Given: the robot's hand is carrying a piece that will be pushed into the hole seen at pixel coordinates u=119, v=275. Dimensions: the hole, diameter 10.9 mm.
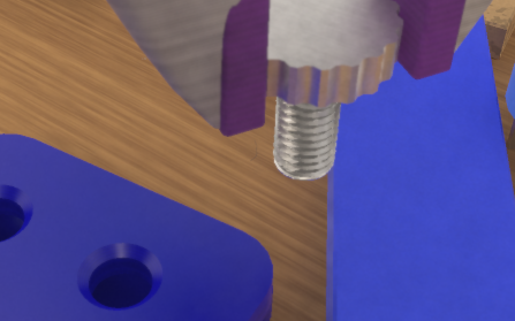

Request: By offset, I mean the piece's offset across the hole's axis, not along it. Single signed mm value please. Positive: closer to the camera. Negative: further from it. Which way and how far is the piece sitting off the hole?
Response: -10.6
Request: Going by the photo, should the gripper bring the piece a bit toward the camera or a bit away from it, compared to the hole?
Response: A bit toward the camera, 10.6 mm.
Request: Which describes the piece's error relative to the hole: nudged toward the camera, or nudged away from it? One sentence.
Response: It's nudged away from the camera.
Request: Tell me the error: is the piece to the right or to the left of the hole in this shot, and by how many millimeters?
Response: To the right, 30.5 millimeters
